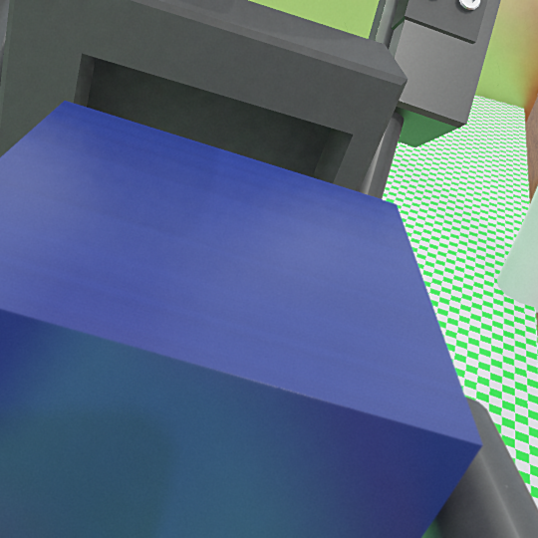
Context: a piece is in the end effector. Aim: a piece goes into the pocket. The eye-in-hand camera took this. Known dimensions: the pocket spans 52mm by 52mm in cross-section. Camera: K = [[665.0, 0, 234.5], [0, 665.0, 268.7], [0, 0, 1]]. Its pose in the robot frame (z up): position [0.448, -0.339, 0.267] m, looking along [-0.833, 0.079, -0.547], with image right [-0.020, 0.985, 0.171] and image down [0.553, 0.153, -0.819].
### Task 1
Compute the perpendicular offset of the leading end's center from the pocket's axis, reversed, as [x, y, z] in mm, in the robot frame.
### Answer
[0.0, -2.7, -2.5]

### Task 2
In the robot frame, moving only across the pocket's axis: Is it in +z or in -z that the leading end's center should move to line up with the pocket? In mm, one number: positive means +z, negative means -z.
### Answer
-2.5

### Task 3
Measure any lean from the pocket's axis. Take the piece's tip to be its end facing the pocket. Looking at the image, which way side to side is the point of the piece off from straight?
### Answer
Right

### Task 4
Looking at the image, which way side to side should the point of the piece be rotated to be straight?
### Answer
Left

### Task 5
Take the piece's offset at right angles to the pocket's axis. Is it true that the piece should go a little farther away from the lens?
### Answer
Yes

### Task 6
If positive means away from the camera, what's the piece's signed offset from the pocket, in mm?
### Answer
-2.5 mm

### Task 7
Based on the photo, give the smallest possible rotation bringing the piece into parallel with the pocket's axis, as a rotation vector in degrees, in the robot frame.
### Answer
[0, 3, 4]

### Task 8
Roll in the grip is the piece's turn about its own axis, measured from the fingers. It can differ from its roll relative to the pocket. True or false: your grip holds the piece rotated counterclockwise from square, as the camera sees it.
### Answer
False

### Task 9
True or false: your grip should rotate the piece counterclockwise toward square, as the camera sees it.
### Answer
True

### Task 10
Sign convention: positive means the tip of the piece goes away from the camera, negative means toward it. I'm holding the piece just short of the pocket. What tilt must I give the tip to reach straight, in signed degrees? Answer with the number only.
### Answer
-3

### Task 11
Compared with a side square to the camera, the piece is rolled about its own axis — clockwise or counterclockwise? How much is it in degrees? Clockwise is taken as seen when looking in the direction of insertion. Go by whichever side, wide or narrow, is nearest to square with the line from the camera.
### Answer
clockwise, 3°

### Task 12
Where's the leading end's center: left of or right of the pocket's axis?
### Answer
right

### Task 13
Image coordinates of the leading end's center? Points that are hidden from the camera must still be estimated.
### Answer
(190, 293)

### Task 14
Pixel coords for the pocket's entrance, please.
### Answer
(186, 214)

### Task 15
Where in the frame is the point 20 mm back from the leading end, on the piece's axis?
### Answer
(171, 369)

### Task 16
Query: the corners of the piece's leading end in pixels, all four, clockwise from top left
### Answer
(64, 100), (396, 203), (286, 442), (18, 368)

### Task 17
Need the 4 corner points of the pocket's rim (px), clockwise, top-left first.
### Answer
(81, 53), (353, 134), (267, 339), (42, 283)

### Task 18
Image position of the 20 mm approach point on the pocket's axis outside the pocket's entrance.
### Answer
(177, 267)

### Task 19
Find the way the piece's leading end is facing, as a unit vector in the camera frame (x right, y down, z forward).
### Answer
[0.07, -0.48, 0.87]

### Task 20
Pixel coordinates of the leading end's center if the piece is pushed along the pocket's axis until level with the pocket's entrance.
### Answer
(201, 205)
